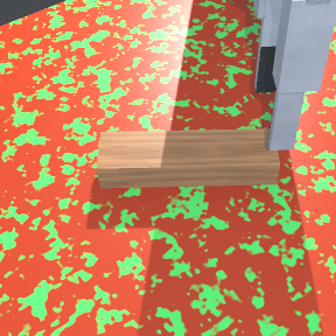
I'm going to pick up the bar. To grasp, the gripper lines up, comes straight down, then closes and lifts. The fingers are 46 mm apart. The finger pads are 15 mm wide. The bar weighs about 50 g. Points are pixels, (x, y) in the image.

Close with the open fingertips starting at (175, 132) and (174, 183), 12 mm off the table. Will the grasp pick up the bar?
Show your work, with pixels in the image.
Way in: clear.
The fingers overlap it by 9 mm from their tips.
Width at the pads: 32 mm
Once gripped, the pads press on it head-on.
Weight: about 50 g
Center of mass: (188, 158), 9 mm horizontally from the middle of where it's gripped
The pads can hold that.
Answer: Yes
